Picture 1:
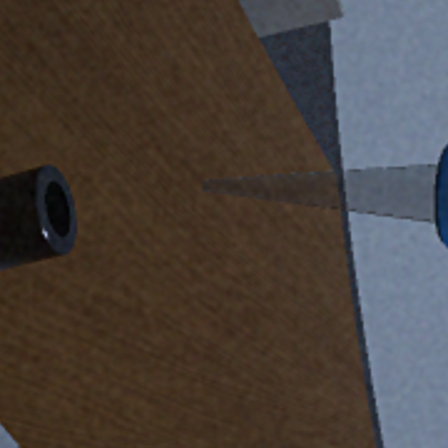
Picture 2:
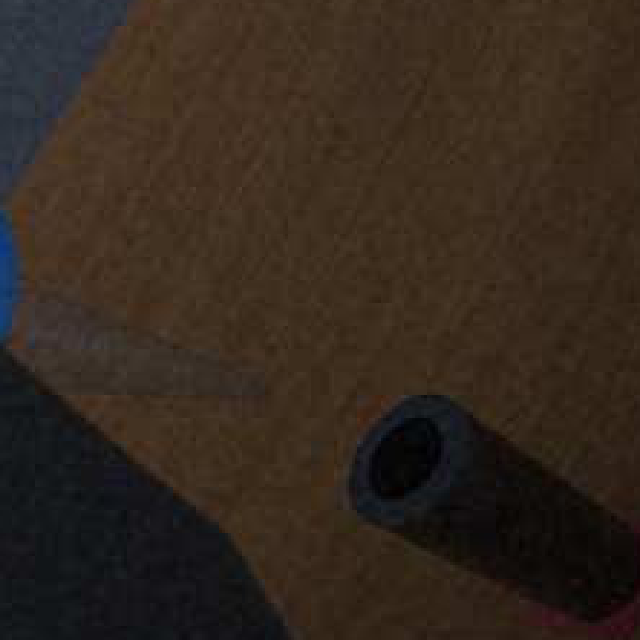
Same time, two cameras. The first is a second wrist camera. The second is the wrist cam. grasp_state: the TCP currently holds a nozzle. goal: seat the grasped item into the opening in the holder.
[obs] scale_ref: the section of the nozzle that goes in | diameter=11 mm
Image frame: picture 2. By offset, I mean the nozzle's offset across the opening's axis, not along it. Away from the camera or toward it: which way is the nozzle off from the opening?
toward
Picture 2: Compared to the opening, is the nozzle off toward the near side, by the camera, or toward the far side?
Toward the near side, 3.6 mm.
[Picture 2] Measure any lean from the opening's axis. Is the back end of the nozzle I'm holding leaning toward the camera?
Yes.
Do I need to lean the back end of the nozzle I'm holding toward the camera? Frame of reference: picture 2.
No.
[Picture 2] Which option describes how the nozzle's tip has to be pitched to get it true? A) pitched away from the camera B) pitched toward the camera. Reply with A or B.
B
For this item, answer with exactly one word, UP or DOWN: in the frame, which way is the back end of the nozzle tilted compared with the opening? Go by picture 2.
DOWN
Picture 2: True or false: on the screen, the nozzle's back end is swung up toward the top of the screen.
False
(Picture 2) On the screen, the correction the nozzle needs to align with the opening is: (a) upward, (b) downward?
(a) upward
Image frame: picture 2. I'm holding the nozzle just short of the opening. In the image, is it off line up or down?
down
